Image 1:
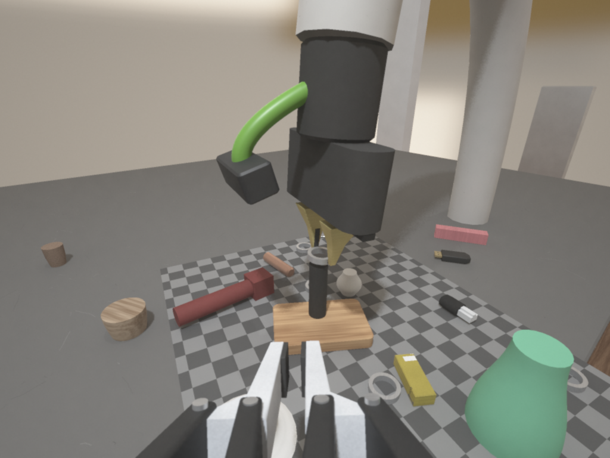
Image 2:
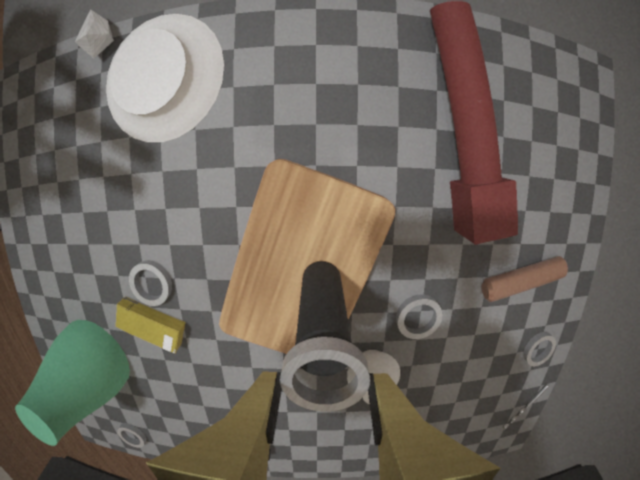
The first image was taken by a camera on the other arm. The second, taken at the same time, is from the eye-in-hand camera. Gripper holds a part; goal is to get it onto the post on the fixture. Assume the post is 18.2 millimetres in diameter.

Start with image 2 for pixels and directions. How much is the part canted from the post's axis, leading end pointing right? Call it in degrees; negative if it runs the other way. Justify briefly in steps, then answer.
Leading end at (325, 369)
10 mm back along its center line: (324, 393)
If it were straight, that would be at (325, 392)
The difference has a component of 1.2 px left
At about 3.67 px/mm, that's 1.2 / 3.67 = 0.3 mm
Its back end leans asin(0.3 / 10) = 2° that way, so its leading end points right
=> +2

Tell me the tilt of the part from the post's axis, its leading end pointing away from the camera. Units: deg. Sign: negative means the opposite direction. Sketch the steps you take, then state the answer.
If it were straight, the part would be seen about 40° from end-on
It's seen about 43° from end-on
Its back end leans 43 - 40 = 3° away from the camera, so its leading end points towards the camera
=> -3

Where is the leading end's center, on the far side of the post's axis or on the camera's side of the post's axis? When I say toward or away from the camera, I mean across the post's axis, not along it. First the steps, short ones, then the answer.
Image 2: leading end at (325, 369), post at (323, 354)
Image 1: leading end at (320, 258), post at (318, 263)
Let g be the gap along the axis, d the offset away from image 2's camera, and s the offset to the right in image 2
s ≈ 0.3 mm
In image 2 it looks 4.8 mm out along the axis: 0.6 g + 0.8 d = 4.8
In image 1 it looks 5.2 mm out along the axis: 0.86 g + 0.27 d + 0.43 s = 5.2
Solving: g = 5.2 mm, d = 2.1 mm
=> Far side
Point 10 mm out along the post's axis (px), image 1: (318, 254)
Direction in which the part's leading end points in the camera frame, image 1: [-0.07, 0.91, 0.41]
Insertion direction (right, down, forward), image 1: [-0.01, 0.91, 0.41]
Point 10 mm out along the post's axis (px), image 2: (324, 375)
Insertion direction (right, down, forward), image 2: [-0.01, -0.29, 0.96]
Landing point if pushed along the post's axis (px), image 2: (324, 359)
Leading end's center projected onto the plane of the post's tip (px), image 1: (320, 263)

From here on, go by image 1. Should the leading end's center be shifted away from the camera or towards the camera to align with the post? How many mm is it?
Towards, 1.3 mm
